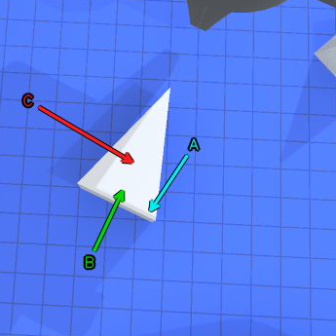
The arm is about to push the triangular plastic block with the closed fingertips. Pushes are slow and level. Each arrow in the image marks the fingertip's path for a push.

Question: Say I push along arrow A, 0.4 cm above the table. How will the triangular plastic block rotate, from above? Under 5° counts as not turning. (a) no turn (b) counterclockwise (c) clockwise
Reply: c
